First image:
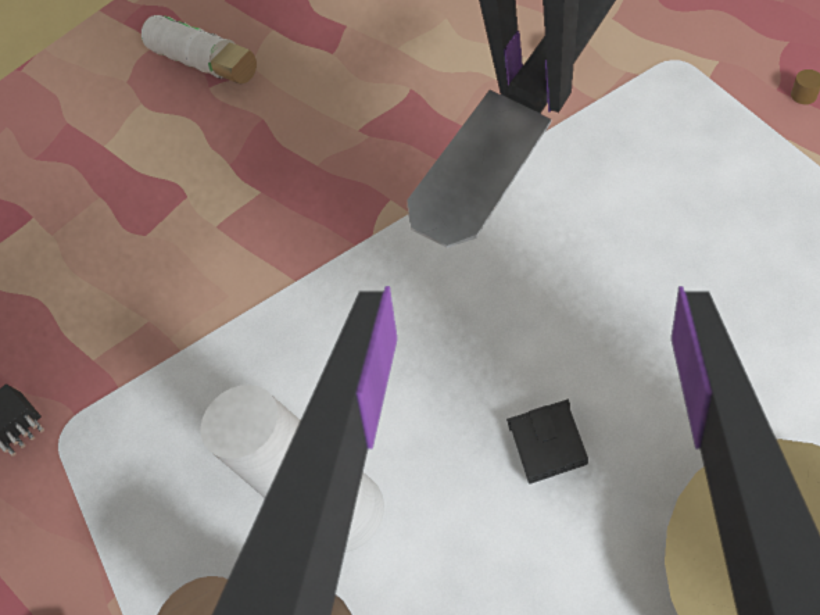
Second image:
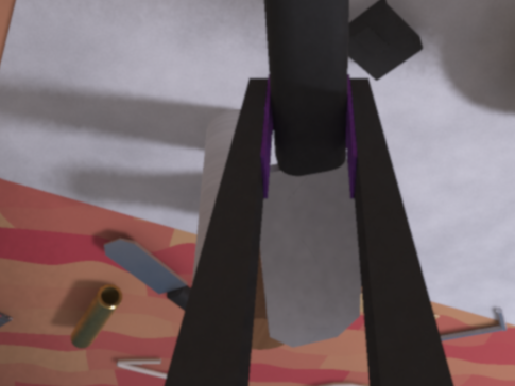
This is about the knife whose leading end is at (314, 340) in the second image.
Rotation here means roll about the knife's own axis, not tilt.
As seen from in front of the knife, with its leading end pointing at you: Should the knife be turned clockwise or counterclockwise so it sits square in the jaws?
counterclockwise
